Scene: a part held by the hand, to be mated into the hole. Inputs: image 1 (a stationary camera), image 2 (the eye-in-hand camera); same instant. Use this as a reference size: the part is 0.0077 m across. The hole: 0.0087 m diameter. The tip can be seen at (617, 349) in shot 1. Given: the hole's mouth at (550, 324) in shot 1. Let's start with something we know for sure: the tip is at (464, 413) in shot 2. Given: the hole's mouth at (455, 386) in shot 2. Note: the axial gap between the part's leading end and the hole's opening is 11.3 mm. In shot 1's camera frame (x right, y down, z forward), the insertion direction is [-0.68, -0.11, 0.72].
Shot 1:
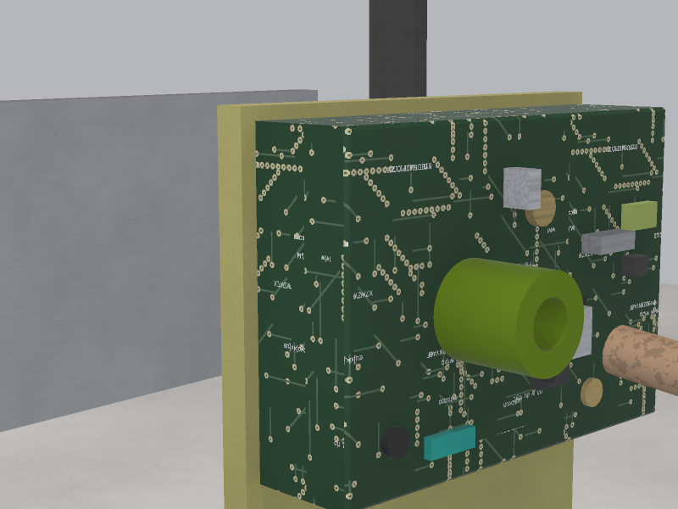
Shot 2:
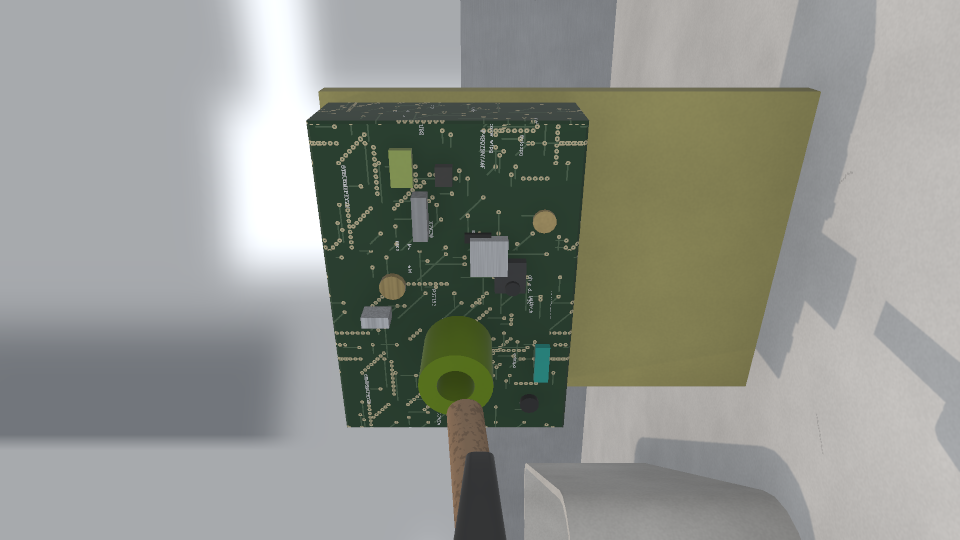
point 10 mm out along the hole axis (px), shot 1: (603, 334)
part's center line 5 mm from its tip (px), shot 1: (645, 358)
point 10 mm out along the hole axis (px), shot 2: (454, 415)
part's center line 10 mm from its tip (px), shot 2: (468, 447)
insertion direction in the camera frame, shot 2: [0.00, -0.45, 0.89]
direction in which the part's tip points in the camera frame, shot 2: [-0.10, -0.45, 0.89]
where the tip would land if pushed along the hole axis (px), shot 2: (466, 380)
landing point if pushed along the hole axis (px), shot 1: (557, 337)
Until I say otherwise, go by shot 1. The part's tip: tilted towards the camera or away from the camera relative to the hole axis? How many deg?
towards, 1 degree
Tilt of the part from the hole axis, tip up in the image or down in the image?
up
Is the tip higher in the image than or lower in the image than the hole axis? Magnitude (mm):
lower, 2 mm
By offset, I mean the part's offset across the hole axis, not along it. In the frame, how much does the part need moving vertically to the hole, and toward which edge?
2 mm, toward the top edge
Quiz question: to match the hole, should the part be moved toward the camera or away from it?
Toward it
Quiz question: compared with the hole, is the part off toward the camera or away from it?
Away from it
